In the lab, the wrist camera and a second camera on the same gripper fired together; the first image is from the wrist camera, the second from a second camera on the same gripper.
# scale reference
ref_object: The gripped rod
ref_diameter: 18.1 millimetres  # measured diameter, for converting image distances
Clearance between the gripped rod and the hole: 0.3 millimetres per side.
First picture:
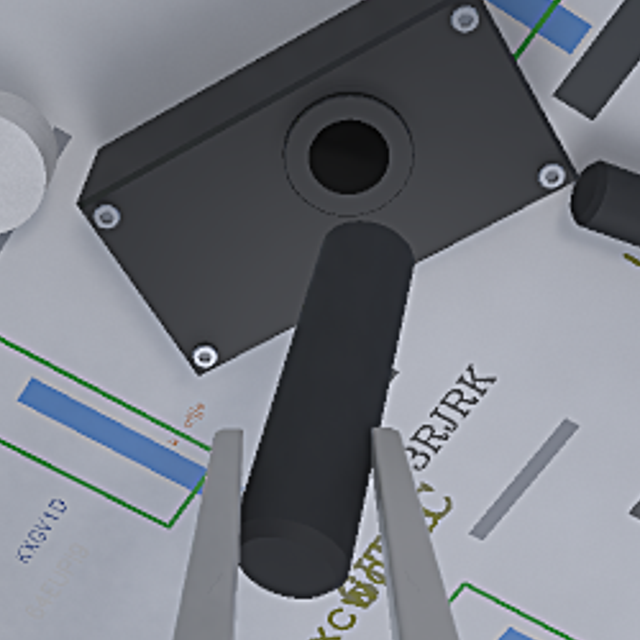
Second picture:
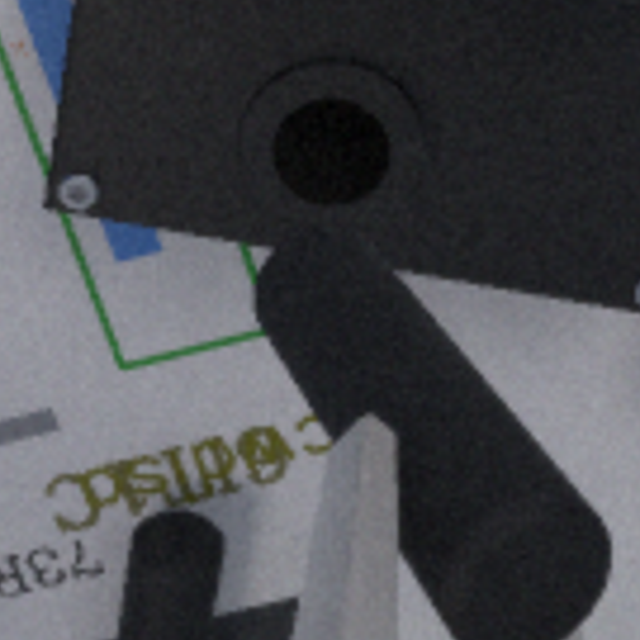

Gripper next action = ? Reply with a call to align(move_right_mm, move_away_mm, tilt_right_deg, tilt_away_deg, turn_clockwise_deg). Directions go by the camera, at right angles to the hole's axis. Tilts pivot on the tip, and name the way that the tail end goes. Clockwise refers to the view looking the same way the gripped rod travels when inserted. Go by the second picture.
align(0.4, 1.6, -21, 5, 0)

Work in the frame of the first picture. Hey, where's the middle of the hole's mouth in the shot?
x=348, y=157

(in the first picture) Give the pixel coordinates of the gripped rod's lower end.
x=369, y=250

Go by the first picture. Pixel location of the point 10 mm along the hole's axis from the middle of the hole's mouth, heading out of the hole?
x=351, y=175

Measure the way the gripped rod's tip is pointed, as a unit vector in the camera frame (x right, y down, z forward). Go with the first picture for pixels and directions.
[0.23, -0.55, 0.80]

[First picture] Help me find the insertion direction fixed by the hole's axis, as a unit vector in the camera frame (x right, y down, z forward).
[-0.01, -0.32, 0.95]

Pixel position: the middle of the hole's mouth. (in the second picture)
x=331, y=152

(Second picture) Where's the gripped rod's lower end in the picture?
x=315, y=283

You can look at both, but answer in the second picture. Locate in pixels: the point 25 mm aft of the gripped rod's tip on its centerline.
x=381, y=374

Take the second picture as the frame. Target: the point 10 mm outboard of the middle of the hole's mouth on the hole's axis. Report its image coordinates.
x=328, y=181

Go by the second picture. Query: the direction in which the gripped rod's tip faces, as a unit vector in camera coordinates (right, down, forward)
[-0.37, -0.26, 0.89]

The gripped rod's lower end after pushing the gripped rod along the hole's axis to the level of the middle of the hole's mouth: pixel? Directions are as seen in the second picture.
x=329, y=143

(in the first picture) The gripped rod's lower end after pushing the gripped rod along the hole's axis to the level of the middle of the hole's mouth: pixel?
x=354, y=161
